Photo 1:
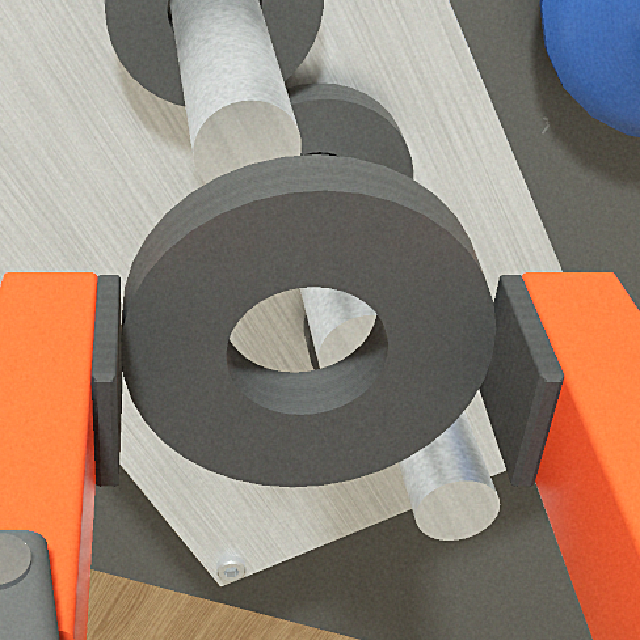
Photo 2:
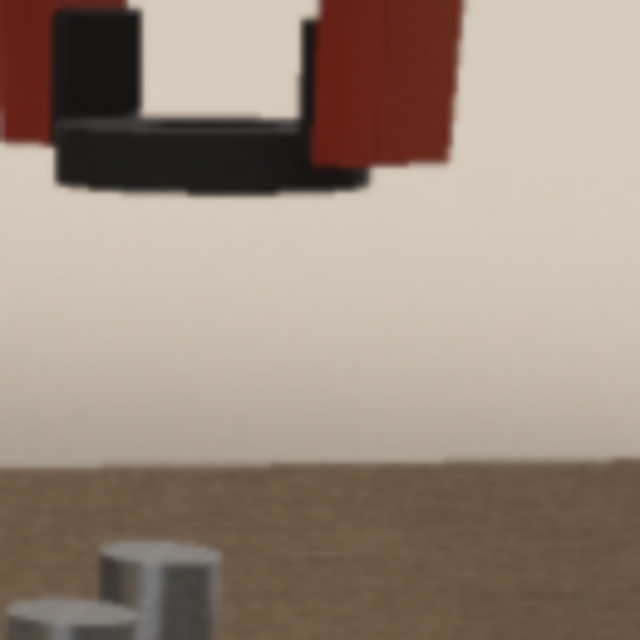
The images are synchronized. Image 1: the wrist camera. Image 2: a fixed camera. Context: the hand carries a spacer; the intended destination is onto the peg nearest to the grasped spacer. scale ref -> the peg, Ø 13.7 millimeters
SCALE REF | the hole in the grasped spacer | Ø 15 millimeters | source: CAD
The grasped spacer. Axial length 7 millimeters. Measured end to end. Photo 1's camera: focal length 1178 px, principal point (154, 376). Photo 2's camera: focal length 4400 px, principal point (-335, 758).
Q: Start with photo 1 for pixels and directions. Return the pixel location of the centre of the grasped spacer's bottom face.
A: (300, 312)
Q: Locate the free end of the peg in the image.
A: (247, 150)
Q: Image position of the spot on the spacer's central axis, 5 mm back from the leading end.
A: (305, 343)
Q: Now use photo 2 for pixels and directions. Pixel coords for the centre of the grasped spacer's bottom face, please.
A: (211, 185)
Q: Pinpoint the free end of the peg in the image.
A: (160, 552)
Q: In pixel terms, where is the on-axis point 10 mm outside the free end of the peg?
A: (165, 464)
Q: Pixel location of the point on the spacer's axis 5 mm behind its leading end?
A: (212, 139)
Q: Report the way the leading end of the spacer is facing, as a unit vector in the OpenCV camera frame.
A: [0.00, 0.98, 0.20]
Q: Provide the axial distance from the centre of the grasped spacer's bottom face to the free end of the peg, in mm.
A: 41 mm
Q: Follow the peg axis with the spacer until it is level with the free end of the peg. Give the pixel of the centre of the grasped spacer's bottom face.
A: (188, 550)
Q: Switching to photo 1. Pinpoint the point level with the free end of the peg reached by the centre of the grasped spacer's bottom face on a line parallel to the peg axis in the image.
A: (253, 121)
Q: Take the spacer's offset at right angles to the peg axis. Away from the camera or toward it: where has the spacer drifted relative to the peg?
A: Toward it
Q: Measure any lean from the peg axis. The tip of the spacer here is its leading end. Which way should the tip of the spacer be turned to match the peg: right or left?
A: Left
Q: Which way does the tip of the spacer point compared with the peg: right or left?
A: Right
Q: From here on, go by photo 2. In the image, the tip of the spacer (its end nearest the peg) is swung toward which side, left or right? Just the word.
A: right
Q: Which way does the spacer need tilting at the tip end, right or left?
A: Left
